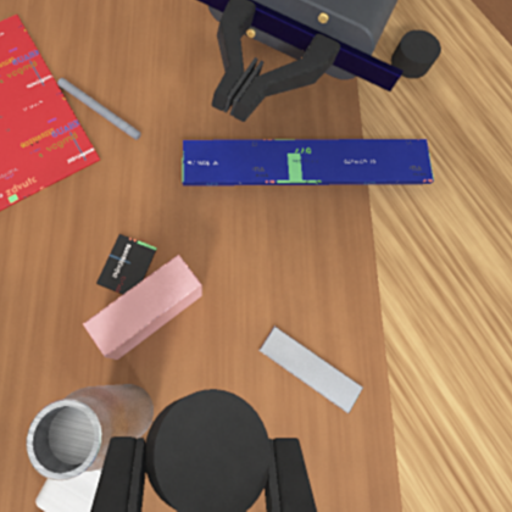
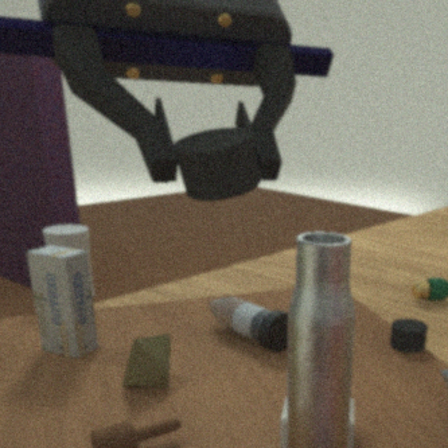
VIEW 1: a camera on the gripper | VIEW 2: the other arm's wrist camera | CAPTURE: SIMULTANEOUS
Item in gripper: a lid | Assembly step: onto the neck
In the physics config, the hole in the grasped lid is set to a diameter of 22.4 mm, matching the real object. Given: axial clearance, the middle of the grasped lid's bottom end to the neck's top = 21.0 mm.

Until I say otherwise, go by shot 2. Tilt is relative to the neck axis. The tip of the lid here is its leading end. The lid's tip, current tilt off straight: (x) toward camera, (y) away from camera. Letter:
y
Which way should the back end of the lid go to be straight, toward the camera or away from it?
Away from the camera, by 11.2°.
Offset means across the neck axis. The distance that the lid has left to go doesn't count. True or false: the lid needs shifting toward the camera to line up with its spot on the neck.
False
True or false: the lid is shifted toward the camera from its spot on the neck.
True
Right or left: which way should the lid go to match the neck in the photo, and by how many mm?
Right, 36.9 mm
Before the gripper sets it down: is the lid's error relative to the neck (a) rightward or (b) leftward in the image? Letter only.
b
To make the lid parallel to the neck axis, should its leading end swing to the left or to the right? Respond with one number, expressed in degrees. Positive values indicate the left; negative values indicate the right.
10.9
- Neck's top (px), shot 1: (63, 439)
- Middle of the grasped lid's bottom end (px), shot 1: (196, 451)
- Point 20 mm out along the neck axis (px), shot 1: (40, 448)
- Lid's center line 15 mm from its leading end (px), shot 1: (212, 452)
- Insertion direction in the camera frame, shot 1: [-0.01, 0.32, 0.95]
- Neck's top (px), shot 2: (324, 238)
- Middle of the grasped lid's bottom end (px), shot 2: (224, 186)
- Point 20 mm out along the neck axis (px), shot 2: (325, 187)
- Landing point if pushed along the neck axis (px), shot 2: (226, 244)
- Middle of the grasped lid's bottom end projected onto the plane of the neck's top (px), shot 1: (198, 441)
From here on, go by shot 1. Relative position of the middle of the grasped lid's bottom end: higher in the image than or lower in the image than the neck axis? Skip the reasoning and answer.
Lower
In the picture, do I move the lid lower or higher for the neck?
Move it higher in the picture.
